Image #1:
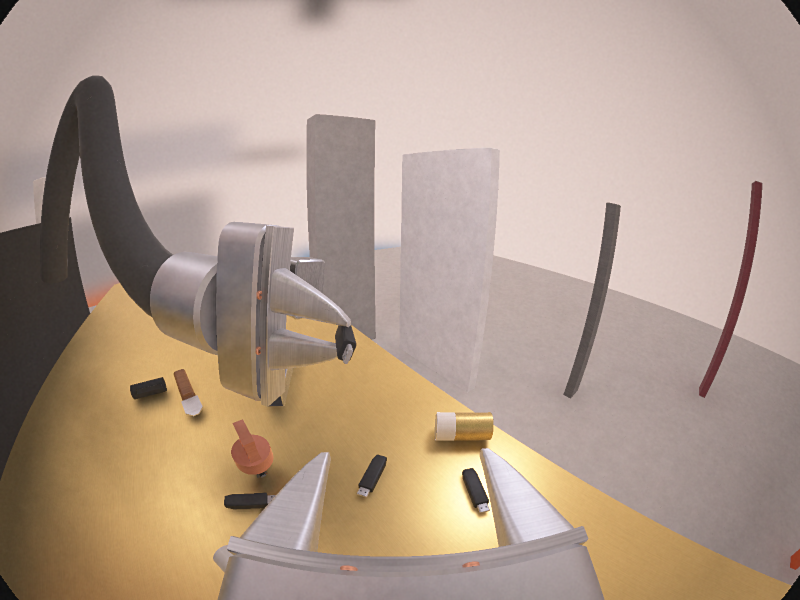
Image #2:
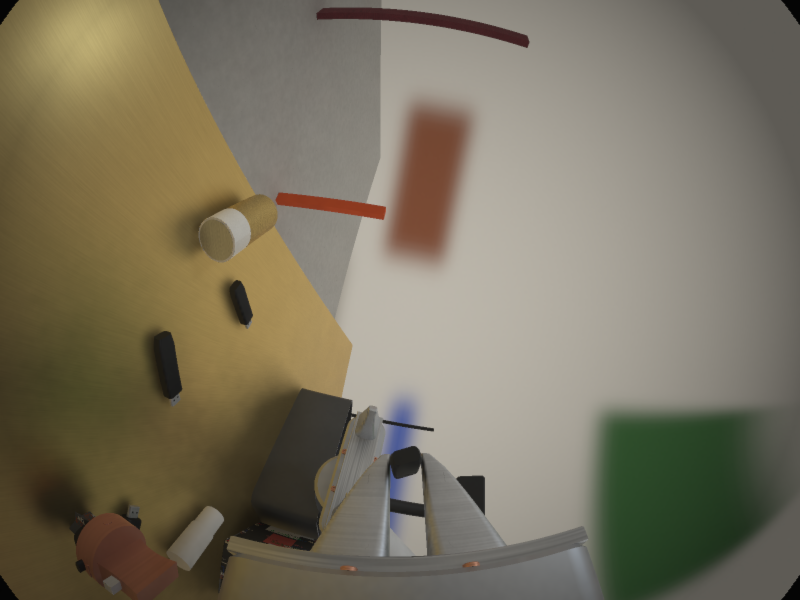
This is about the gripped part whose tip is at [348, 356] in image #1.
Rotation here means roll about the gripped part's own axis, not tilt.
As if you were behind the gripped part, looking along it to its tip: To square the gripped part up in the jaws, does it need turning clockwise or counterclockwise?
clockwise
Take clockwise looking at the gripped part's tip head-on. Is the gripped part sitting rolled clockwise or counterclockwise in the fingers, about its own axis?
clockwise
